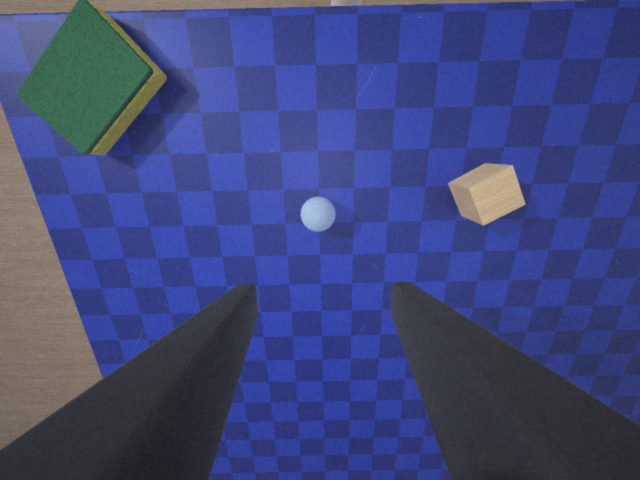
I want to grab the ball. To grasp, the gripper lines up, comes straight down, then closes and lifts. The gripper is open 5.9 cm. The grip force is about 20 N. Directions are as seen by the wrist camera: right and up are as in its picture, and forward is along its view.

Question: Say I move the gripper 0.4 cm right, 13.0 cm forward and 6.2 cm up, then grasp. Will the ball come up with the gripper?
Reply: No
